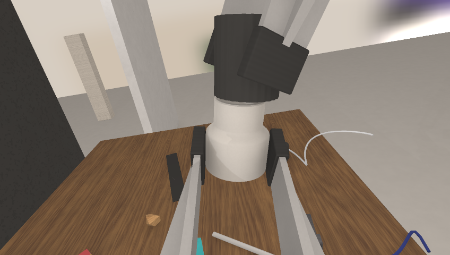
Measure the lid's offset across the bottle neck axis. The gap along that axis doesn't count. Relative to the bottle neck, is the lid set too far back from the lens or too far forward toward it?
Too far forward toward the lens, 4.1 mm.
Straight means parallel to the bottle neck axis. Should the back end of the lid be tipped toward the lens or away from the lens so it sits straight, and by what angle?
Toward the lens, 3°
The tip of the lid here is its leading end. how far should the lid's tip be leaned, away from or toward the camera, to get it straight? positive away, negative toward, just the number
+3°
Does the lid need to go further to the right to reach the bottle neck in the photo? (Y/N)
N
